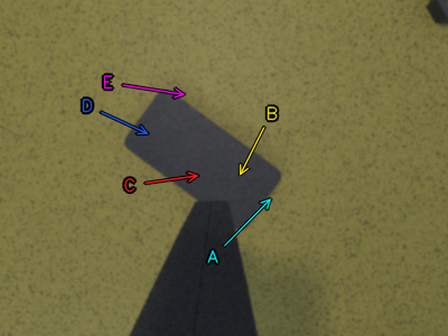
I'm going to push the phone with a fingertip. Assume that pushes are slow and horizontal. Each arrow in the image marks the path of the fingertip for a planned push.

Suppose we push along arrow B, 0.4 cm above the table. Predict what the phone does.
It slides, and turns clockwise by about 20° (seen from above).
